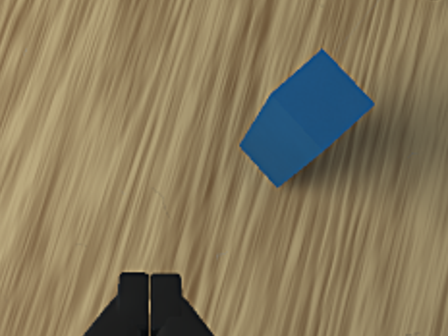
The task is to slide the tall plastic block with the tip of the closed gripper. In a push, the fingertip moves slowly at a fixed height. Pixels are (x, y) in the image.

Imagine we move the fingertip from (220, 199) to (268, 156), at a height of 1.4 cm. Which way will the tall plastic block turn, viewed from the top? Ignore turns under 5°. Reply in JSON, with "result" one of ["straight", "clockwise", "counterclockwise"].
{"result": "straight"}
